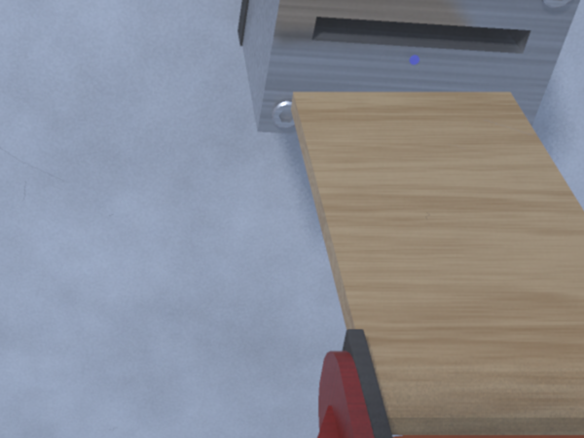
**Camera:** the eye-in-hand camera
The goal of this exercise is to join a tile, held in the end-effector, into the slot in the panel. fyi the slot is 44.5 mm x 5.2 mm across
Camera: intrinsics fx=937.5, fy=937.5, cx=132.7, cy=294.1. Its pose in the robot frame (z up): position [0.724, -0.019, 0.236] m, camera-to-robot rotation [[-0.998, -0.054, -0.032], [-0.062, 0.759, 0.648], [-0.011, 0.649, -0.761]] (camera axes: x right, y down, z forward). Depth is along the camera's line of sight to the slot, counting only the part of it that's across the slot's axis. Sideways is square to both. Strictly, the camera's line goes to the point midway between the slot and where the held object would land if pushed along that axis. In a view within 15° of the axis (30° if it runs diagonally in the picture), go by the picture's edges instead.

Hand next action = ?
Turn the tile 3.5° clockwise, as seen from its back end. Shift the tile 8.8 mm right and 3.1 mm toward the camera. Then guide it straight in.

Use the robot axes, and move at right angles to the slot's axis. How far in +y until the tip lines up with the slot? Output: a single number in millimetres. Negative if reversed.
-7.6

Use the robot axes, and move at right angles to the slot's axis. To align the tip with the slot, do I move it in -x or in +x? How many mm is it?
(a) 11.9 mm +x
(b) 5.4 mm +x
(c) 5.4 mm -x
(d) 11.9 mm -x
c

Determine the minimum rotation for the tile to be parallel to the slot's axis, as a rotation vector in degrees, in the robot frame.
[0, 1, 0]

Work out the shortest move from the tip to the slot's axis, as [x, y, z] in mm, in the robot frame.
[-5.4, -7.6, 0.0]
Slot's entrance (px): (420, 35)
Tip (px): (399, 100)
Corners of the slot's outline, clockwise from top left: (316, 16), (531, 30), (522, 53), (311, 40)
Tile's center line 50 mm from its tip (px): (467, 256)
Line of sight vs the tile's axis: 32.7°
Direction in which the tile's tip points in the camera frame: [0.00, -0.65, 0.76]

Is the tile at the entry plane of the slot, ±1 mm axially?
No
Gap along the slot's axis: 14.1 mm
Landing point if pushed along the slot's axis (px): (386, 67)
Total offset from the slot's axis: 9.4 mm
